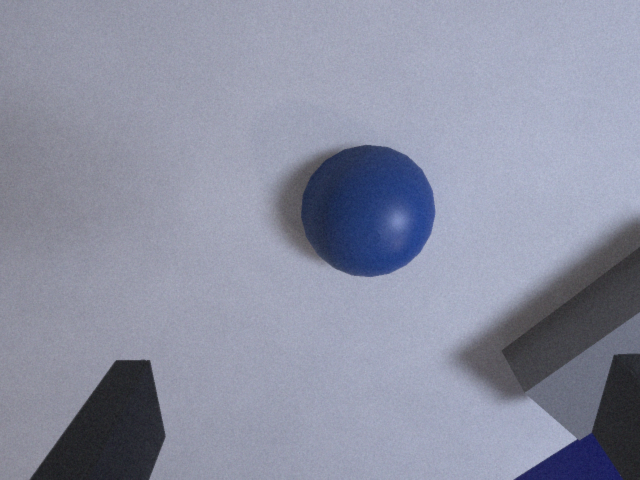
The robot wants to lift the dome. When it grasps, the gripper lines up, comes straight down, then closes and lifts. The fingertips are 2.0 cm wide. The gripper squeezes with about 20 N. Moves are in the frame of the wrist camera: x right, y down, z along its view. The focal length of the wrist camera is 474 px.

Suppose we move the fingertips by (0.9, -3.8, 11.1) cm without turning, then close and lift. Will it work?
No.
